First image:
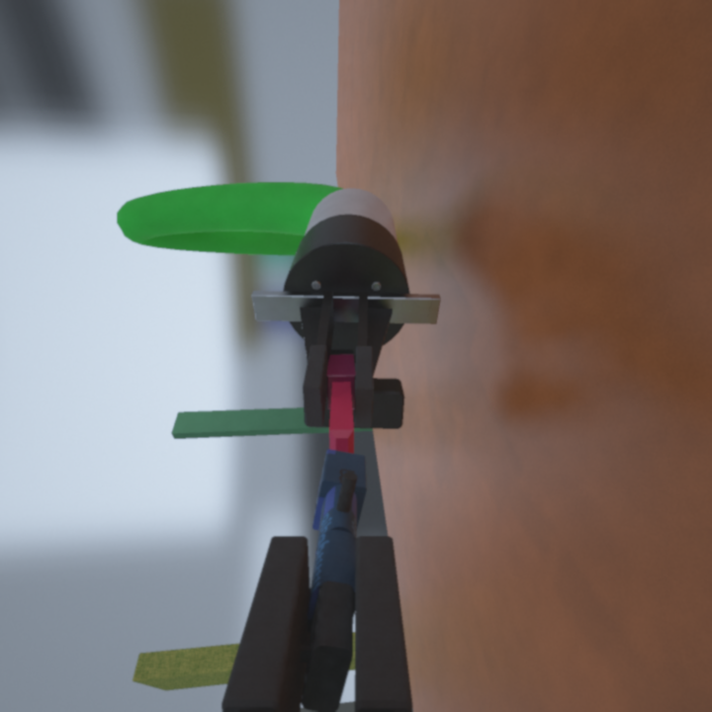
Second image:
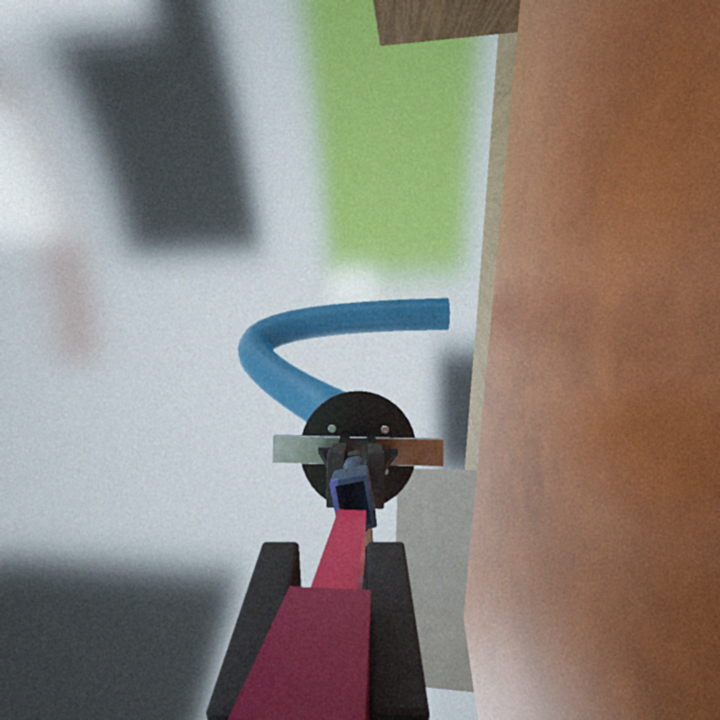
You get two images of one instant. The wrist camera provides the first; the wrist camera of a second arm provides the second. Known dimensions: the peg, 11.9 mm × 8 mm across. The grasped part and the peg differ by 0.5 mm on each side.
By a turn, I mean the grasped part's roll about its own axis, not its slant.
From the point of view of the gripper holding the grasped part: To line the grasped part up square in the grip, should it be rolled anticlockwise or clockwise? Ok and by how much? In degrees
12 degrees anticlockwise

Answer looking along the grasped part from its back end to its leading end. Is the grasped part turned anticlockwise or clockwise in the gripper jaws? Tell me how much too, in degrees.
12 degrees clockwise

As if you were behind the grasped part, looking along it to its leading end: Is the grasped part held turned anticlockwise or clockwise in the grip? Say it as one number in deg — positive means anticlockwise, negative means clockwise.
-12

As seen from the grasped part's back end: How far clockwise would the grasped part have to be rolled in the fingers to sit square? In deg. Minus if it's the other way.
-12

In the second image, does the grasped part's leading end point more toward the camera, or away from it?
Toward
